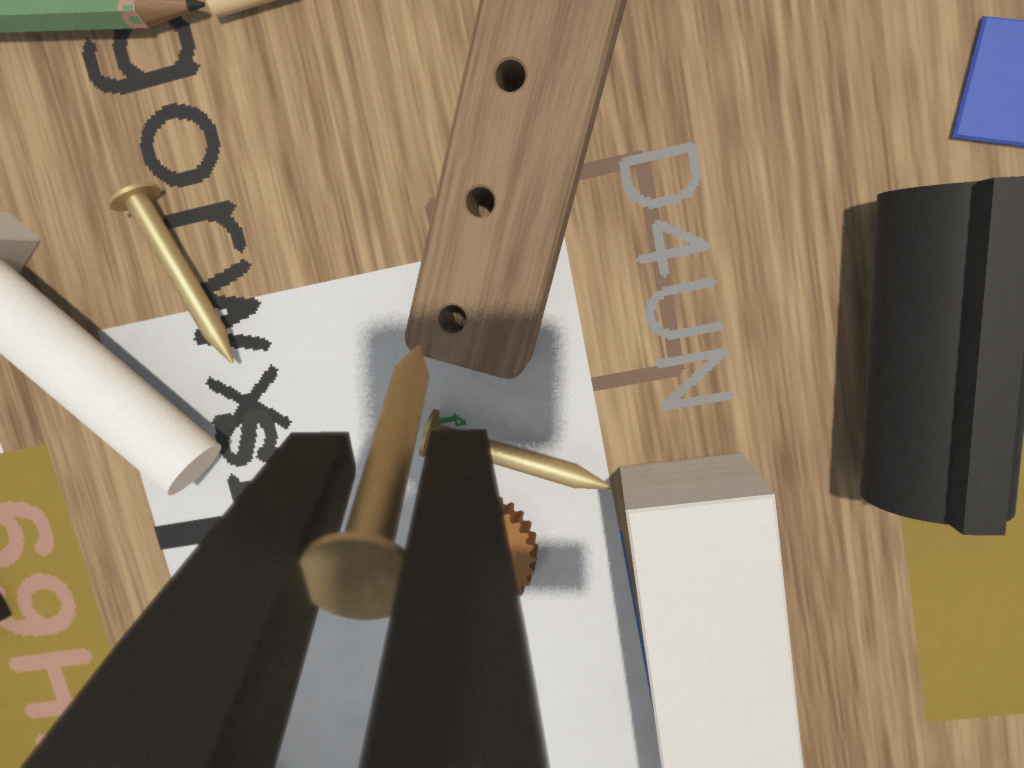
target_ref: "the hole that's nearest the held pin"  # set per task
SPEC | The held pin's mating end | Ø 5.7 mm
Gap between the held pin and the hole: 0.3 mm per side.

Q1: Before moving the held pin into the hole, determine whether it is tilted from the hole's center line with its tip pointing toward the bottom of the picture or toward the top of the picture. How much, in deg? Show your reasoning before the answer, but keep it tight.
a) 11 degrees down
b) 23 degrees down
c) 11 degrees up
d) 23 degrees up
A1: Tip at (418, 347)
30 mm back along its center line: (387, 467)
If it were straight, that would be at (352, 378)
The difference has a component of 93.0 px toward the bottom of the picture
At about 7.9 px/mm, that's 93.0 / 7.9 = 11.8 mm
Its tail end leans asin(11.8 / 30) = 23° that way, so its tip points toward the top of the picture
Final answer: d
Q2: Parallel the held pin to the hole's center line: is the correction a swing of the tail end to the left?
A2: Yes
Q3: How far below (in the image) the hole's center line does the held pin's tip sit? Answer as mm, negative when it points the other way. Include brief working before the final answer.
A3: Tip at (418, 347), hole at (451, 319)
Gap along the axis ≈ 37.2 mm
Pushed straight in, it lands at (462, 327)
Its miss has a component of 7.7 px toward the bottom of the picture
Scale that way ≈ 4.52 px/mm
Offset = 7.7 / 4.52 = 1.7 mm
Final answer: 1.7
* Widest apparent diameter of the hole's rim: 29 px
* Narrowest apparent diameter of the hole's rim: 27 px
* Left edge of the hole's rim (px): (438, 319)
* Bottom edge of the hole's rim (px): (452, 333)
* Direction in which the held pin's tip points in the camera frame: [0.00, -0.54, 0.84]
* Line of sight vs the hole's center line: 13 degrees
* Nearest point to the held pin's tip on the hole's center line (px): (403, 337)
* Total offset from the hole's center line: 2.9 mm
